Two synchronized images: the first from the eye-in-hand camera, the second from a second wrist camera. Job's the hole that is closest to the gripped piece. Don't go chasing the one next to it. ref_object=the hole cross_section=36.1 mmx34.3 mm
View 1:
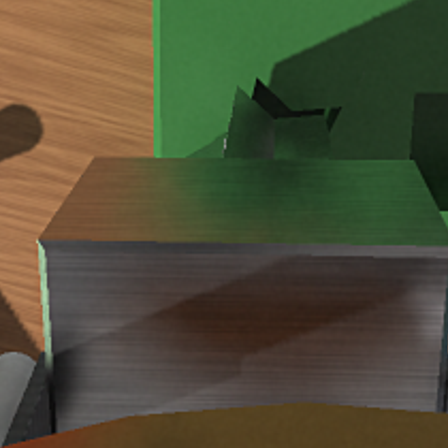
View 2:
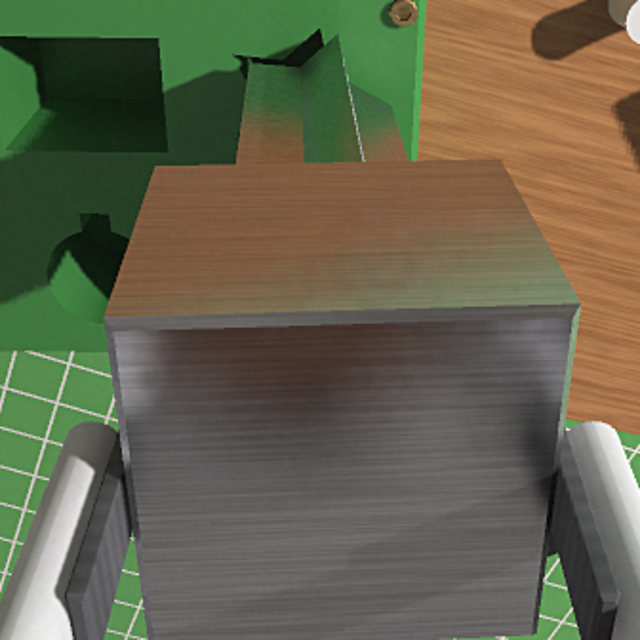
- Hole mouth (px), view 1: [278, 151]
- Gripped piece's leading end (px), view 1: [260, 158]
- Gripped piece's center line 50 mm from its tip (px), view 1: [256, 221]
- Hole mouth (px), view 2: [296, 99]
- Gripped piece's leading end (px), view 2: [314, 106]
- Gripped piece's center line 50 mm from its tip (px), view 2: [320, 190]
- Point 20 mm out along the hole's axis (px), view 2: [292, 129]
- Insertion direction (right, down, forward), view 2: [0.00, -0.47, 0.88]
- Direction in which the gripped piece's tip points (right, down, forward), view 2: [-0.05, -0.44, 0.89]
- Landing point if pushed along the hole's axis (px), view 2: [314, 97]
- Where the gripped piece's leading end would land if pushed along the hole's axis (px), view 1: [259, 153]
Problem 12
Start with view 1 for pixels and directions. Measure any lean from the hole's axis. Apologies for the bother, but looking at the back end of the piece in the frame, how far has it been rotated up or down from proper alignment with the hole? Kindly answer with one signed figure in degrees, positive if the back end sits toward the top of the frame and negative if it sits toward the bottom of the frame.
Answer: -2°
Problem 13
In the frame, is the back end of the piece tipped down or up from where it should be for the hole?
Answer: down
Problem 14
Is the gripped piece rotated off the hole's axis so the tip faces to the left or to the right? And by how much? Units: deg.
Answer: Right, 3°
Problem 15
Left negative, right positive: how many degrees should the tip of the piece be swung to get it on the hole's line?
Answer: -3°
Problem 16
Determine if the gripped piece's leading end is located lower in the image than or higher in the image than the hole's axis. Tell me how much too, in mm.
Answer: Lower, 0.5 mm
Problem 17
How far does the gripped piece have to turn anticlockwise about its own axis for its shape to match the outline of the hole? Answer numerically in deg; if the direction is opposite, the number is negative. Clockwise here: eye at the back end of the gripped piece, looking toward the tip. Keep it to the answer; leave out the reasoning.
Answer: -1
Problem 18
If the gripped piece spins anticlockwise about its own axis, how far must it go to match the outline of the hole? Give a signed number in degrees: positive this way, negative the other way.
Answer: -1
